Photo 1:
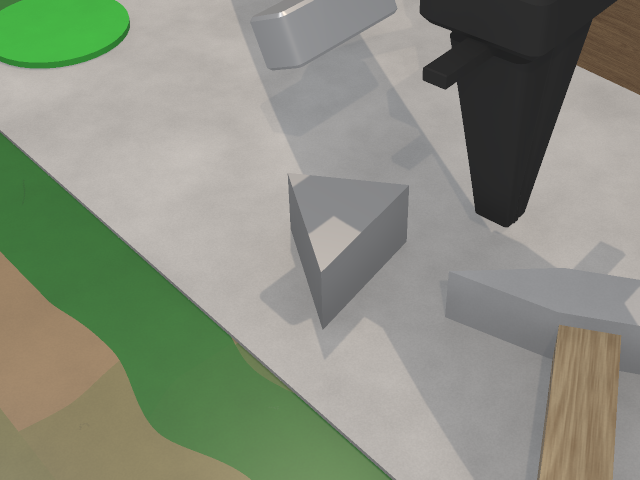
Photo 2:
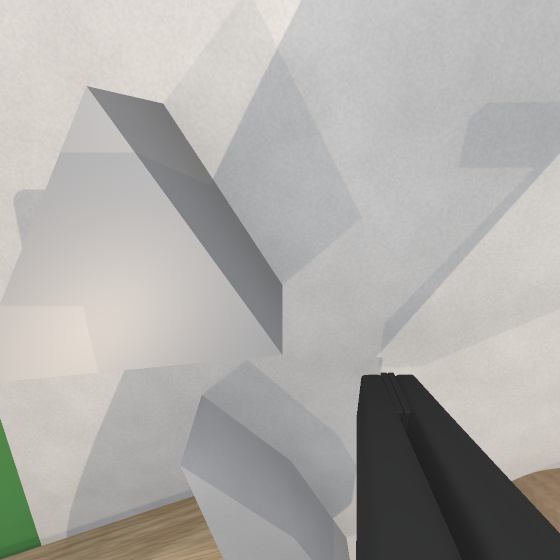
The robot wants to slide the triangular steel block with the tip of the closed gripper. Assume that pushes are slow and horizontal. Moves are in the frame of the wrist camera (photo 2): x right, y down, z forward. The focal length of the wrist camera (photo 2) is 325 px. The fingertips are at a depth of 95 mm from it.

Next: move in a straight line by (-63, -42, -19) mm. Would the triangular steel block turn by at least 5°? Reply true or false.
true

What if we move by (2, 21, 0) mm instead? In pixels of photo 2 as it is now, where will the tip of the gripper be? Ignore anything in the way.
(391, 467)
